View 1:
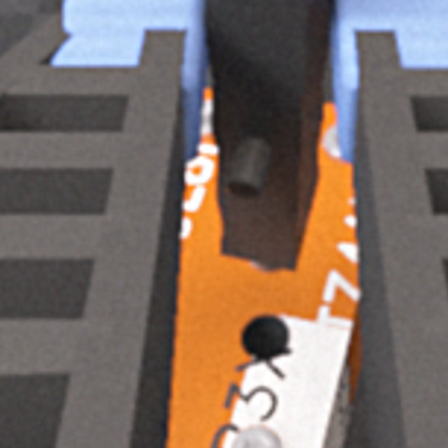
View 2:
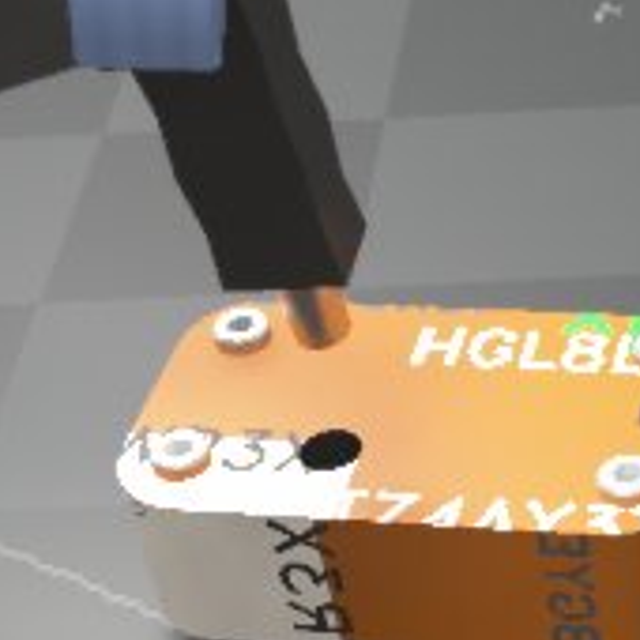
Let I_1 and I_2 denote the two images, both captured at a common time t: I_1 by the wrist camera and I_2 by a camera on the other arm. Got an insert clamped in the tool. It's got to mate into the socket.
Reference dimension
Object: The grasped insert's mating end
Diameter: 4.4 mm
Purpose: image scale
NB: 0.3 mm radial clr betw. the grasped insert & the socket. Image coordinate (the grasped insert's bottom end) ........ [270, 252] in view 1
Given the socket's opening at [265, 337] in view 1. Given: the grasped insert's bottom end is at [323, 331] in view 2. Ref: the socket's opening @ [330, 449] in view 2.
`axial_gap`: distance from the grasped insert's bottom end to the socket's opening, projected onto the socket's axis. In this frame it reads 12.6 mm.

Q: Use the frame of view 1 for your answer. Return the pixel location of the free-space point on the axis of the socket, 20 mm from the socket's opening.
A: [246, 223]
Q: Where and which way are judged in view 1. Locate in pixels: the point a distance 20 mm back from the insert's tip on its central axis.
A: [271, 136]
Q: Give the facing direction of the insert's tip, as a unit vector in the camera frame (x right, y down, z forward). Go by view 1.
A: [-0.03, 0.60, 0.80]
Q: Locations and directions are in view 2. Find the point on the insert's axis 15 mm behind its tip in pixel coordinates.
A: [262, 172]
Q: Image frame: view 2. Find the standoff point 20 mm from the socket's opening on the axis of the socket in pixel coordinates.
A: [282, 239]
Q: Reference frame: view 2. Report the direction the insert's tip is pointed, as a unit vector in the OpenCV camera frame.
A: [0.17, 0.64, 0.75]
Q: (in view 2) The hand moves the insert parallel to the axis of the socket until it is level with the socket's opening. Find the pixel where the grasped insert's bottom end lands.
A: [352, 459]
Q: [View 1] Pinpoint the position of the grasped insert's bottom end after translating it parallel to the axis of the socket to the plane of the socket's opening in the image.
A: [280, 320]
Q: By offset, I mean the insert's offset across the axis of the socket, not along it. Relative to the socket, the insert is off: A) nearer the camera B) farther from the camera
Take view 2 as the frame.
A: A
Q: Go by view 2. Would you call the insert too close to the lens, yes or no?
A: Yes
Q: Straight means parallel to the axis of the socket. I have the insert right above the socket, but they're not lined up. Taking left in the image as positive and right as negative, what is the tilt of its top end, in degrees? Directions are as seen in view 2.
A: 7°
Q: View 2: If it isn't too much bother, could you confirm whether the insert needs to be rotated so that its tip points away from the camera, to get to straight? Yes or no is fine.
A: No
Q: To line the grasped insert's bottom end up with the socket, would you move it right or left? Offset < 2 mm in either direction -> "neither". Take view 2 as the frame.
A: neither
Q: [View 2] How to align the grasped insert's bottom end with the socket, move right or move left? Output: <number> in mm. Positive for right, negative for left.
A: -1.5
